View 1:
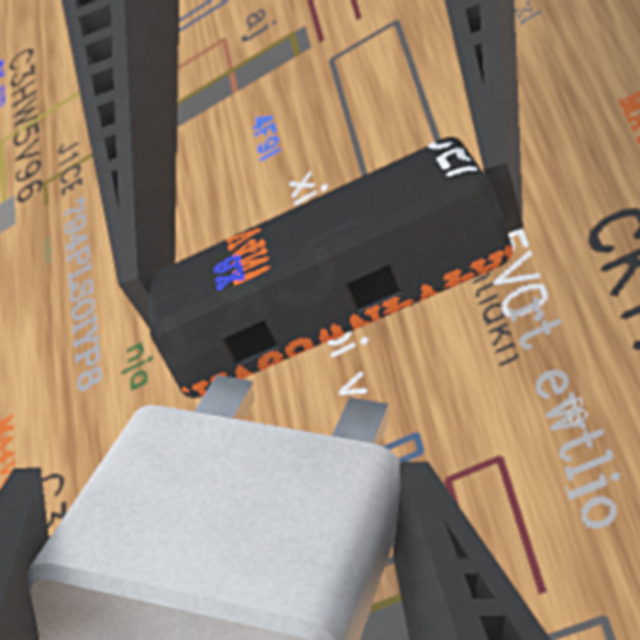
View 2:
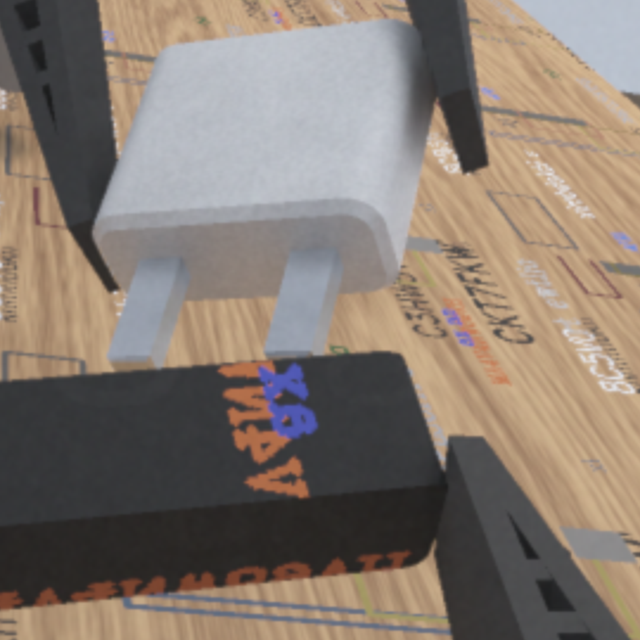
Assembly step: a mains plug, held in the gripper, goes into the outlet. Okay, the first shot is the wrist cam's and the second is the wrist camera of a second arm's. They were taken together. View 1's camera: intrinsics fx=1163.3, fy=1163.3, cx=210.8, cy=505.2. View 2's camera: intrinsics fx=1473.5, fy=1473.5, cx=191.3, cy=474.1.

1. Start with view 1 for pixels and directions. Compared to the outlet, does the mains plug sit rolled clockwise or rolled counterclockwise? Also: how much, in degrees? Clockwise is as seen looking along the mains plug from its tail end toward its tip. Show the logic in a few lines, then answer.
Across its tip, its midline runs from (218, 383) to (388, 412)
Matched to the outlet, that would run from (226, 412) to (383, 381)
So it's rolled about 23° clockwise
=> Clockwise, 23°
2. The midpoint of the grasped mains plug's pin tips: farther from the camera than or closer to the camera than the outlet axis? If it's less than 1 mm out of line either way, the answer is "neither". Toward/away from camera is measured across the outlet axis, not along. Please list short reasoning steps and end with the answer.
View 1: tip at (301, 397), outlet at (311, 316)
View 2: tip at (209, 366), outlet at (183, 411)
Let g be the gap along the axis, d the offset away from view 1's camera, and s the offset to the right in view 1
s ≈ -4.8 mm
In view 1 it looks 11.9 mm out along the axis: 0.46 g + 0.89 d + 0.02 s = 11.9
In view 2 it looks 4.9 mm out along the axis: 0.78 g - 0.62 d + 0.03 s = 4.9
Solving: g = 12.2 mm, d = 7.2 mm
=> Farther
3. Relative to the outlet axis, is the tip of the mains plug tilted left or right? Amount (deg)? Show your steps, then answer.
Tip at (301, 397)
50 mm back along its center line: (193, 611)
If it were straight, that would be at (349, 598)
The difference has a component of 156.0 px left
At about 7.84 px/mm, that's 156.0 / 7.84 = 19.9 mm
Its tail end leans asin(19.9 / 50) = 23° that way, so its tip points right
=> Right, 23°
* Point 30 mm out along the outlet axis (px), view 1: (338, 409)
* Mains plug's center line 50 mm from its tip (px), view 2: (286, 104)
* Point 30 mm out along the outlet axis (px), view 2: (144, 236)
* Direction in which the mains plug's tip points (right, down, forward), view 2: [-0.23, 0.81, -0.54]
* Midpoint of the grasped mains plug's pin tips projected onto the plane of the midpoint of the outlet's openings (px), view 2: (227, 440)
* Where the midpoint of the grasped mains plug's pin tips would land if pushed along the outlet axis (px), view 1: (293, 361)
